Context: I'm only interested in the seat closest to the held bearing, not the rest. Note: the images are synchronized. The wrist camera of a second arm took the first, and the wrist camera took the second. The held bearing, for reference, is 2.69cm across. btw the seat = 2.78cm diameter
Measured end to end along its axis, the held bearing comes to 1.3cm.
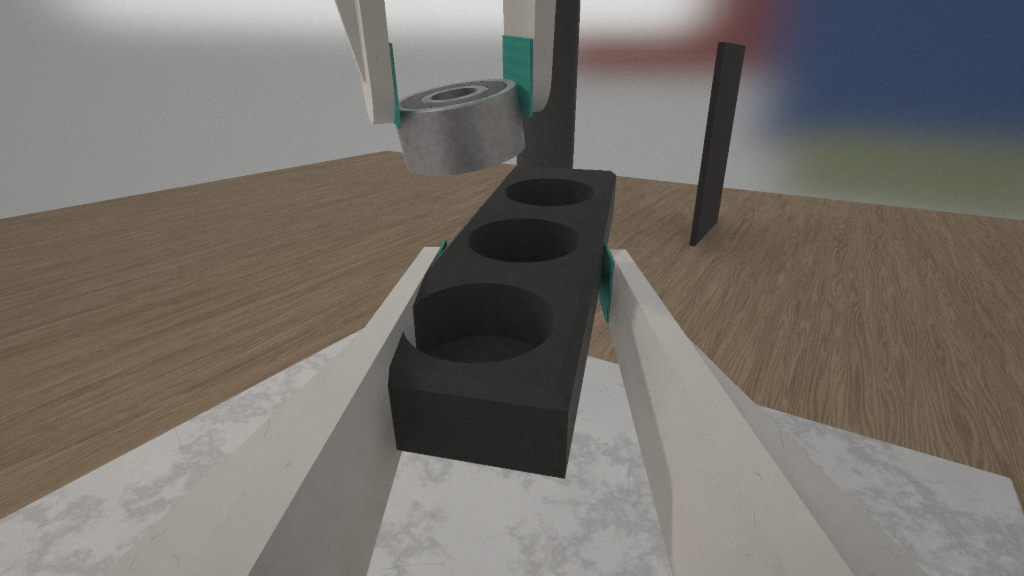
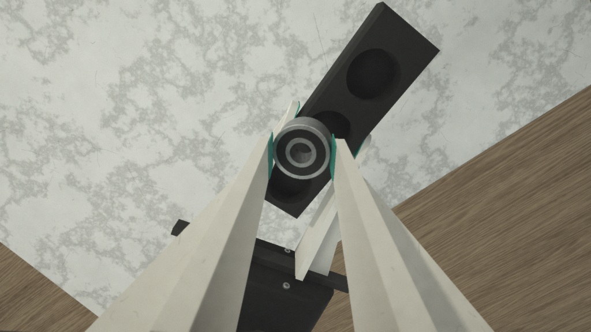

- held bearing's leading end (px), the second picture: [305, 143]

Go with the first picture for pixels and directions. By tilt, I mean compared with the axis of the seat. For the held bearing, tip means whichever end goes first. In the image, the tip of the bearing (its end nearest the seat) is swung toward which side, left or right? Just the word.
right

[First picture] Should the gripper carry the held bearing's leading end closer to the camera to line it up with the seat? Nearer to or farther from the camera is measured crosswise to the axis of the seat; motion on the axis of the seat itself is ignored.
no
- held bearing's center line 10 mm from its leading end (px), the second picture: [301, 150]
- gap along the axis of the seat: 0.021 m
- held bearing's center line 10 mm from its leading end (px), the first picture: [456, 108]
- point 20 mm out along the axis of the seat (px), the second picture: [330, 148]
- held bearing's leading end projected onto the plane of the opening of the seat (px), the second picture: [305, 129]
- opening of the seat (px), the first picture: [523, 238]
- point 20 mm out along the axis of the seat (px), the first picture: [523, 157]
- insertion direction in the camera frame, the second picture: [0.03, -0.42, 0.91]
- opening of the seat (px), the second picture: [327, 135]
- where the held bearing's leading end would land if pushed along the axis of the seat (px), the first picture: [470, 242]
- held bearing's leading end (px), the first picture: [465, 154]

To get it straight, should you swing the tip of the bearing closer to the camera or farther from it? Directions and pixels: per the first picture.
closer

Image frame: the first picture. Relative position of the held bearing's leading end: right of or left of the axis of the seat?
left

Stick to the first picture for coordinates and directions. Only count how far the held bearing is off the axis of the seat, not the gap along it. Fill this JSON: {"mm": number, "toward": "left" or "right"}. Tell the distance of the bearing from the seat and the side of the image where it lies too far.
{"mm": 13, "toward": "left"}

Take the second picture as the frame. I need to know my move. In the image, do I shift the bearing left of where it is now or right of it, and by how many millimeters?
Right of it, 12 mm

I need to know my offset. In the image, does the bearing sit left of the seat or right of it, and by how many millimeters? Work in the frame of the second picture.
Left of it, 12 mm

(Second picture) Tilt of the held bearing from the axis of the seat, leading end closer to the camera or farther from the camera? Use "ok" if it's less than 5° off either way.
ok
